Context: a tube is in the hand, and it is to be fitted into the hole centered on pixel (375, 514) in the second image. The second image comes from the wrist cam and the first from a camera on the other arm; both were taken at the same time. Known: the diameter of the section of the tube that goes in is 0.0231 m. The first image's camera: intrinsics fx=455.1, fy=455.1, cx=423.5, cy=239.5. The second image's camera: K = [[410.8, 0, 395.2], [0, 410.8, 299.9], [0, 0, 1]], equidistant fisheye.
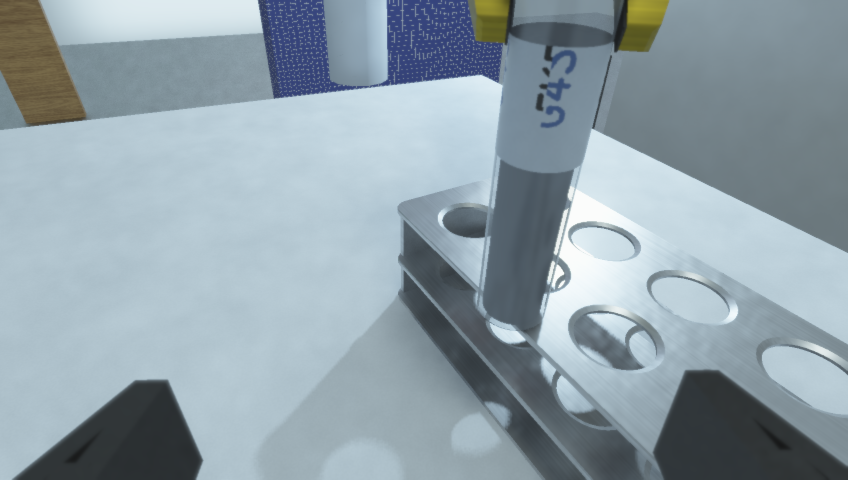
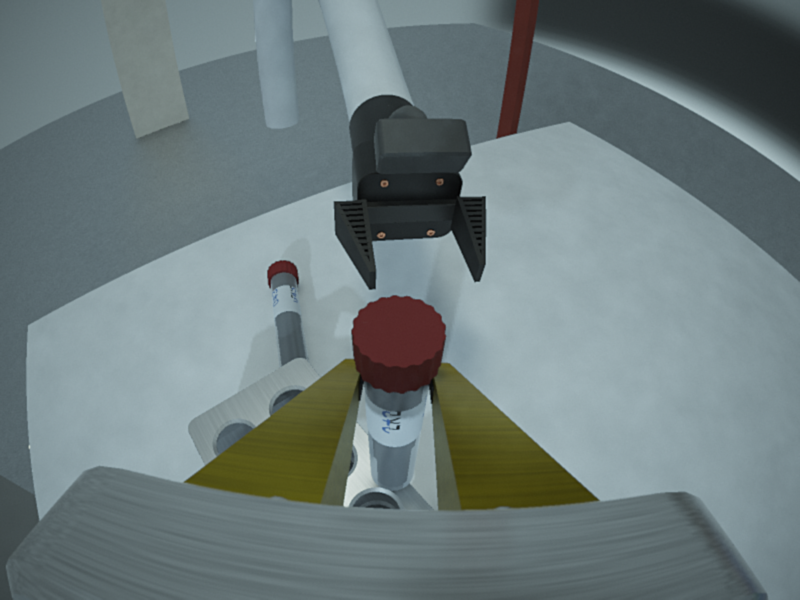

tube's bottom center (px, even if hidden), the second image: [392, 471]
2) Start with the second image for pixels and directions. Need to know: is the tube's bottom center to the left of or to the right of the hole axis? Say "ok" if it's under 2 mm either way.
right
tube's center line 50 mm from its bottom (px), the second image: [394, 430]
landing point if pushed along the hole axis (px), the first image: [510, 308]
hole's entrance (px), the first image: [531, 268]
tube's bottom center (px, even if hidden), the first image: [510, 307]
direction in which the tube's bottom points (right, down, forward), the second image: [-0.02, 0.70, 0.71]
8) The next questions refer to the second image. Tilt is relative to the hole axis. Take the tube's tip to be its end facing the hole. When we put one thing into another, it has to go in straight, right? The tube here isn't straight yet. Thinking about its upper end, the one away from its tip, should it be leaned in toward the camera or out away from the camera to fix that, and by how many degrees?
In toward the camera, 3 degrees.
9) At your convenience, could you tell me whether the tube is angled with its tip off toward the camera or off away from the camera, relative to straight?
Toward
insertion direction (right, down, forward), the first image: [-0.02, 0.82, 0.57]
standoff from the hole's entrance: 1 mm
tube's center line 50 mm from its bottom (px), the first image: [533, 180]
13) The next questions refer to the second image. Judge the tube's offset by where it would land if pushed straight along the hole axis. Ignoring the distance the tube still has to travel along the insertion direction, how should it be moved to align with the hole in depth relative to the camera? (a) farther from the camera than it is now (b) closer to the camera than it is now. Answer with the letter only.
b
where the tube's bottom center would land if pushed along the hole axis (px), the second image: [392, 471]
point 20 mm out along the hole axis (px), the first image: [540, 224]
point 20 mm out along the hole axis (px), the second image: [374, 505]
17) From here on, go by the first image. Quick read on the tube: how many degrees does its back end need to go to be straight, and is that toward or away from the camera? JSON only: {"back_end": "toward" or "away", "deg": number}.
{"back_end": "away", "deg": 3}
